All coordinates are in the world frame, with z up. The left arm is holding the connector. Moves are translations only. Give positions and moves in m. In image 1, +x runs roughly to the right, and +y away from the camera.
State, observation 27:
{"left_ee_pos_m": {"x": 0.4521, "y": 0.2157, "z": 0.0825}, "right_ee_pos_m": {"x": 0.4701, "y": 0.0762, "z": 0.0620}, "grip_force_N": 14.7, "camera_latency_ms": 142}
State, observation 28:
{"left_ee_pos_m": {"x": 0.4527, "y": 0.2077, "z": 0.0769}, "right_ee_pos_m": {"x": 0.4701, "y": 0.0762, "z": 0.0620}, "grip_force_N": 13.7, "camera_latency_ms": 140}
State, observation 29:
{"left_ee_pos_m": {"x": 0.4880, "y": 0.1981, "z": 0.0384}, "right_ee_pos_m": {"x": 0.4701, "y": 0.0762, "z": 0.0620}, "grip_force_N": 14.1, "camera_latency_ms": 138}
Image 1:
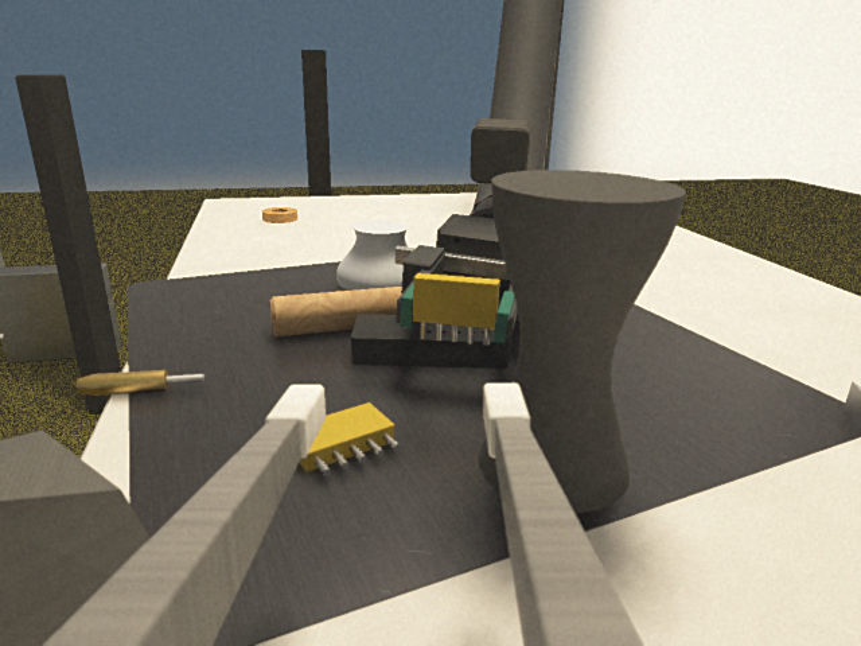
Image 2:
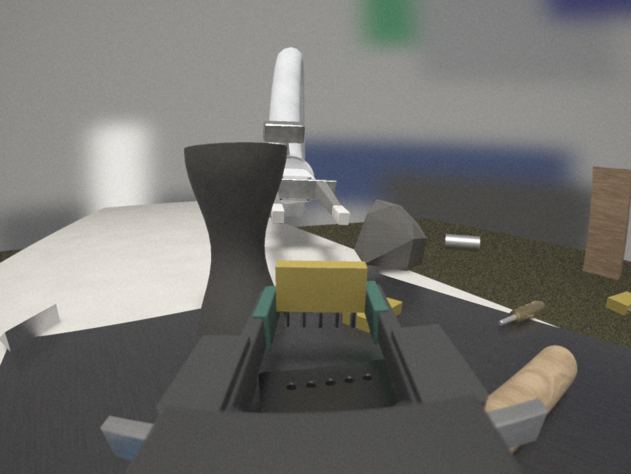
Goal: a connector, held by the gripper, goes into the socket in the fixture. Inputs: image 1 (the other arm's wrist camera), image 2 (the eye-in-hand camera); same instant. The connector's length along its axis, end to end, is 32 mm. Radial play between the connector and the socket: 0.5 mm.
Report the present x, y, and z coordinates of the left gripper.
{"x": 0.4880, "y": 0.1981, "z": 0.0384}
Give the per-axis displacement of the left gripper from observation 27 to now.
{"x": 0.0359, "y": -0.0176, "z": -0.0441}
